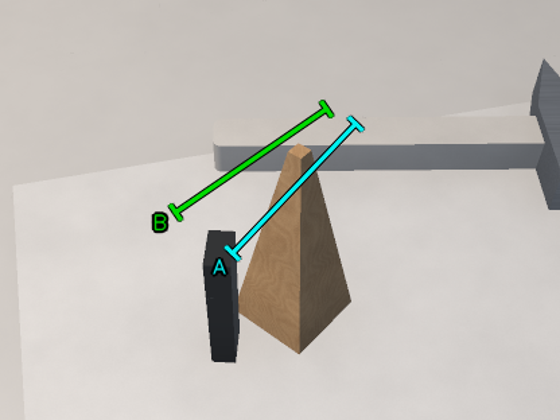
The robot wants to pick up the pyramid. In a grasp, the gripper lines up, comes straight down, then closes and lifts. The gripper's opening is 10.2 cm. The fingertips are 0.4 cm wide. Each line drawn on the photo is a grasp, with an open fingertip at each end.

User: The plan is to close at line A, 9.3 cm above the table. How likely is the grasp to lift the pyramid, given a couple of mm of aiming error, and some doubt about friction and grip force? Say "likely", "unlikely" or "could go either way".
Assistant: likely
